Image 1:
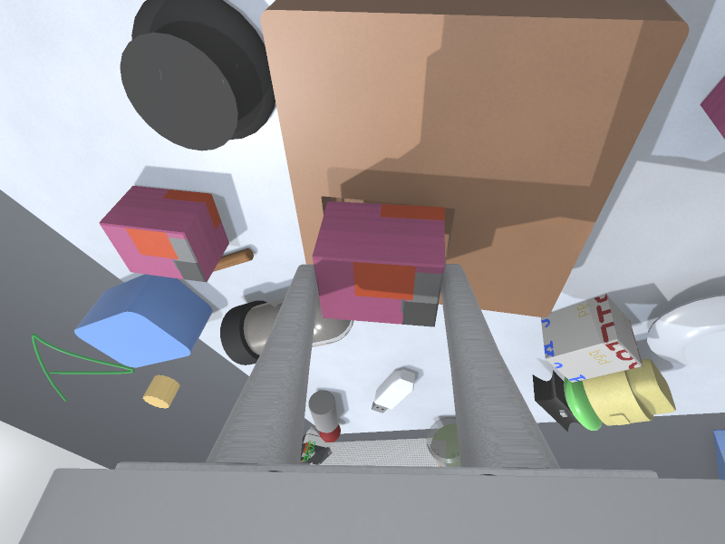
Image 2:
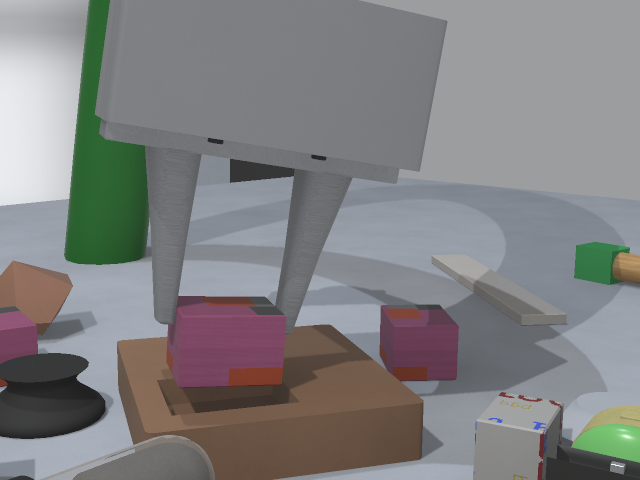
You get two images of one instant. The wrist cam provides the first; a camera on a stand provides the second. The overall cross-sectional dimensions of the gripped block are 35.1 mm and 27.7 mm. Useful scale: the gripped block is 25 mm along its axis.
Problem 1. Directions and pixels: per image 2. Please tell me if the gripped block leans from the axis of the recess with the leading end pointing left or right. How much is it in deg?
left, 4°

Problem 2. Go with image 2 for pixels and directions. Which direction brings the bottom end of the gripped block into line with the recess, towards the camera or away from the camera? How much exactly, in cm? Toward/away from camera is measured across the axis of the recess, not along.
towards, 0.62 cm

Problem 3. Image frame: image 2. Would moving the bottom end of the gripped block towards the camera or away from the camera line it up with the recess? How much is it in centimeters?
towards, 0.62 cm
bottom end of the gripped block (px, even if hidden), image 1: x=384, y=236
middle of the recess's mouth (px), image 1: x=386, y=242
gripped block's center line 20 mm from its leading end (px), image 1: x=379, y=283
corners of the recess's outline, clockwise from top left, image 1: x=321, y=196, x=455, y=208, x=442, y=283, x=330, y=269
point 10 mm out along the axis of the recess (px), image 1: x=381, y=263
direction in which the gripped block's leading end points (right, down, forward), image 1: [0.12, -0.74, 0.67]
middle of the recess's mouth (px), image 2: x=225, y=390
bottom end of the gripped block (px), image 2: x=222, y=374
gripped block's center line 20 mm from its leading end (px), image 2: x=225, y=318
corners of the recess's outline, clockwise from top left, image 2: x=156, y=380, x=272, y=369, x=299, y=402, x=171, y=415
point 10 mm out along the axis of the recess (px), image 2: x=225, y=362
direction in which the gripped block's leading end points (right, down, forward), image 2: [-0.08, 0.98, 0.16]
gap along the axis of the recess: 0.38 cm
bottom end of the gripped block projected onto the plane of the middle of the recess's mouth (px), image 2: x=222, y=384
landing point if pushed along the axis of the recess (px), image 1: x=386, y=228
